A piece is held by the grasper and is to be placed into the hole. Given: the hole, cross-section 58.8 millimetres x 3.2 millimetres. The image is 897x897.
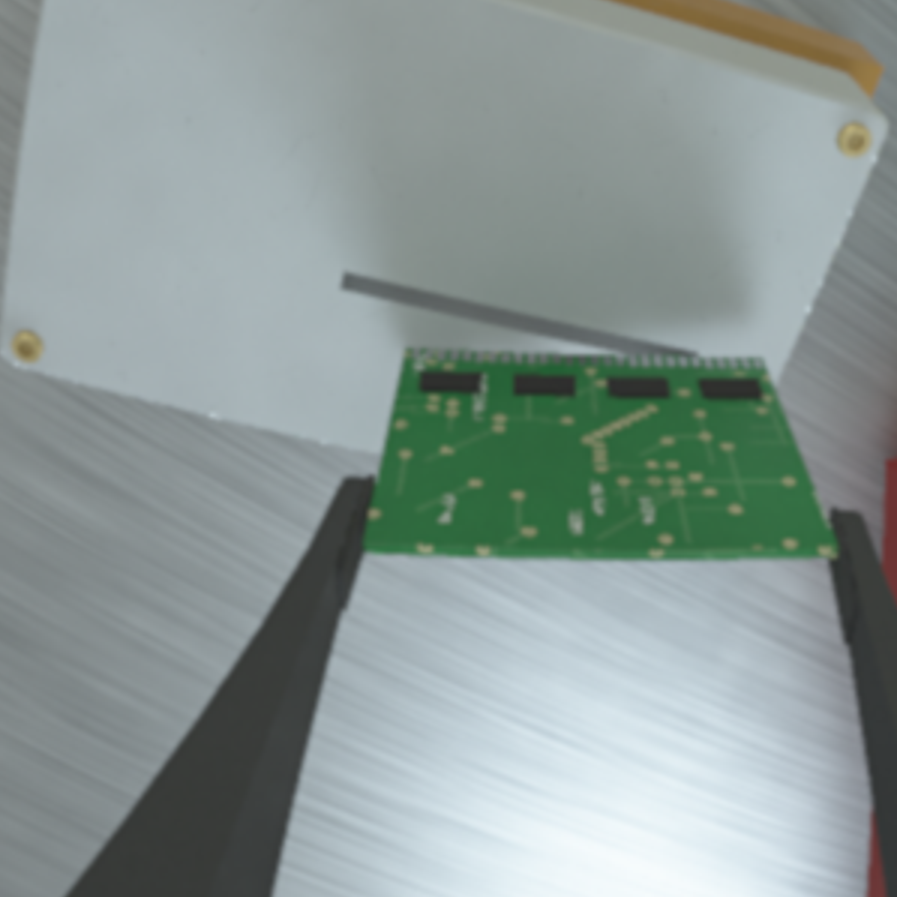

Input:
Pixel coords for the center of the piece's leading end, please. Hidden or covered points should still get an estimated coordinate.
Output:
(584, 357)
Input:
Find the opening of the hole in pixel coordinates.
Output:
(523, 322)
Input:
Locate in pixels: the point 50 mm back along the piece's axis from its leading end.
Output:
(601, 531)
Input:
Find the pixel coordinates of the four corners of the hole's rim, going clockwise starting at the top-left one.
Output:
(343, 271), (699, 352), (693, 368), (339, 289)
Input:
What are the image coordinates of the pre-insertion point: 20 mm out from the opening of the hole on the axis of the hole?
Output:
(532, 393)
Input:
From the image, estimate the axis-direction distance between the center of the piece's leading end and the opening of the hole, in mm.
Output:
2.3 mm
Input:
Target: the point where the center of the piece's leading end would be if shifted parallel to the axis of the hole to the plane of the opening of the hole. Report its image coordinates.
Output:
(583, 350)
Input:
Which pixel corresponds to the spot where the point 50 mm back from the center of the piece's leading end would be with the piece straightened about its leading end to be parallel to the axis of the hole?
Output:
(628, 568)
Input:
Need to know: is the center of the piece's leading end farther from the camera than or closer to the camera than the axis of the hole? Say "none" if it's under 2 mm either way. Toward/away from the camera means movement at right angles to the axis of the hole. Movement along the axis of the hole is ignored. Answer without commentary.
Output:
Farther
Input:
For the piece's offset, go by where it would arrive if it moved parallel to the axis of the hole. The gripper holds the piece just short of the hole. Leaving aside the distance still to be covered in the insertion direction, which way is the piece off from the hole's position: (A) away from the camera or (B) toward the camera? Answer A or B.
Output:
A
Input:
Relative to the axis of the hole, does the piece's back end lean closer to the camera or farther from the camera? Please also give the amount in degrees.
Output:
Closer, 7°
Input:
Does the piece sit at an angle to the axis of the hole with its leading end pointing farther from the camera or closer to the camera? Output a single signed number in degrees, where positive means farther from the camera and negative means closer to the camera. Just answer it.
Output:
7
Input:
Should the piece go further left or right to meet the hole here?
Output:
left
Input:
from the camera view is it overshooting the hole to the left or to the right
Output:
to the right
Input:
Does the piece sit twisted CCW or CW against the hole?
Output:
It sits twisted 15° CCW.
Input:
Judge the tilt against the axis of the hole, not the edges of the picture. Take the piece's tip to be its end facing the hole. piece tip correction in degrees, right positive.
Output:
-3
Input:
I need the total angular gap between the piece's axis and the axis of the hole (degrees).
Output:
8°
